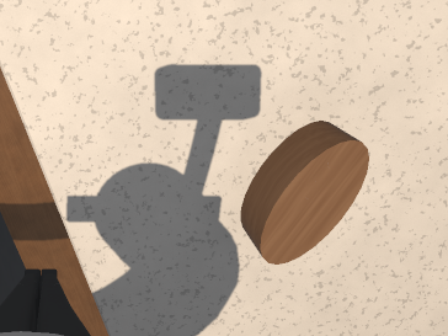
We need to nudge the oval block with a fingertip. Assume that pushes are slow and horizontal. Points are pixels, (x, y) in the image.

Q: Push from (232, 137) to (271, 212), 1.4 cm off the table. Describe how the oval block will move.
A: It slides, and turns counterclockwise by about 35° (seen from above).
